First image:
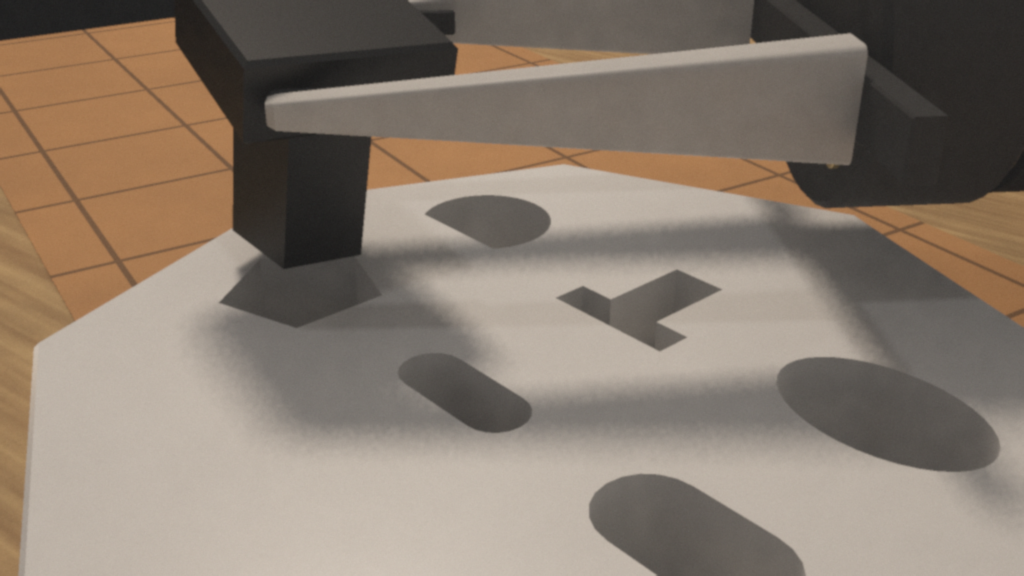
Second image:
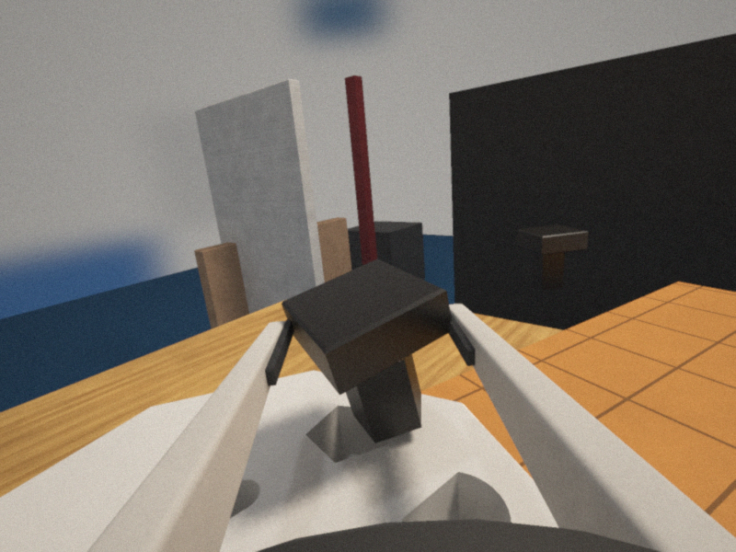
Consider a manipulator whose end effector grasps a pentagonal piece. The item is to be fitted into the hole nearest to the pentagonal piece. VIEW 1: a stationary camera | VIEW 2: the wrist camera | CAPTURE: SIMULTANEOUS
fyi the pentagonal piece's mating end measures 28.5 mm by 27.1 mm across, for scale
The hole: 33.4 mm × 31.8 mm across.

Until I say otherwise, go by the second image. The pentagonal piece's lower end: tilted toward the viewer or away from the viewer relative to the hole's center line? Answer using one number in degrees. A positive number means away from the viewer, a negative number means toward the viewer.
+8
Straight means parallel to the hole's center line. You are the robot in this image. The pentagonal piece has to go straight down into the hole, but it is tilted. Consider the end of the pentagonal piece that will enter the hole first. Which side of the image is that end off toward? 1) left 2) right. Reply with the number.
2
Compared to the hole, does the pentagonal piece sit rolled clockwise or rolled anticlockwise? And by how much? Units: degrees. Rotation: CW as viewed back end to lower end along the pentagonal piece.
11° clockwise
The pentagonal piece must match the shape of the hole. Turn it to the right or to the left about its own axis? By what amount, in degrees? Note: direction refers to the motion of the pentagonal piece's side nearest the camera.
11° right
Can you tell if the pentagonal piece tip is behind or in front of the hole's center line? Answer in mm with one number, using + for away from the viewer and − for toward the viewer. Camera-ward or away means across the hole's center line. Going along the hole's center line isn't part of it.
+0.5
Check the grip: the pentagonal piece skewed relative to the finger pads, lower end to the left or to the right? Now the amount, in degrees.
9° right
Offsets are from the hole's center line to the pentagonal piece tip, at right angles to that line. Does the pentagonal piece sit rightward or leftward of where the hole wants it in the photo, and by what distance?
Rightward, 16.1 mm
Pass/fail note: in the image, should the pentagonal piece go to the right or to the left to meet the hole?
To the left
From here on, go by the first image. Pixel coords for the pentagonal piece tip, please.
(302, 231)
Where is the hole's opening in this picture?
(302, 286)
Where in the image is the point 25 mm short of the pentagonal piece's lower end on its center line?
(307, 131)
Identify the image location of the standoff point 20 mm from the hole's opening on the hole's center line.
(293, 199)
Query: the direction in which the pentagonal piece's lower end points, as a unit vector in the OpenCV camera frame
[-0.15, 0.80, 0.58]
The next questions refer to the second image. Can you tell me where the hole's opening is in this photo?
(350, 429)
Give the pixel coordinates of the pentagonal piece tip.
(390, 412)
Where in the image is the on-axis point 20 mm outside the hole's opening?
(345, 384)
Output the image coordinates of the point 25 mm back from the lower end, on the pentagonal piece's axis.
(375, 361)
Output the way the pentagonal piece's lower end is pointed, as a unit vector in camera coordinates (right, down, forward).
[0.24, 0.88, 0.41]
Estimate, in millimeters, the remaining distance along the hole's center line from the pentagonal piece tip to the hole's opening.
5.4 mm
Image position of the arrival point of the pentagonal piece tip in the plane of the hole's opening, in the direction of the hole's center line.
(391, 424)
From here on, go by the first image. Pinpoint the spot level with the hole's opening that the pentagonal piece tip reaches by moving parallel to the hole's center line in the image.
(304, 253)
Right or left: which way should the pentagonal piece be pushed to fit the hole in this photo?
It should be pushed to the left.
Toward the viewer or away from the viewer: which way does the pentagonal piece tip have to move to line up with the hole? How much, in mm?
16.1 mm toward
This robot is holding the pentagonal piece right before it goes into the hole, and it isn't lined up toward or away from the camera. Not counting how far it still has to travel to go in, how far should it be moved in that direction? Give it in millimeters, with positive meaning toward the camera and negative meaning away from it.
+16.1 mm
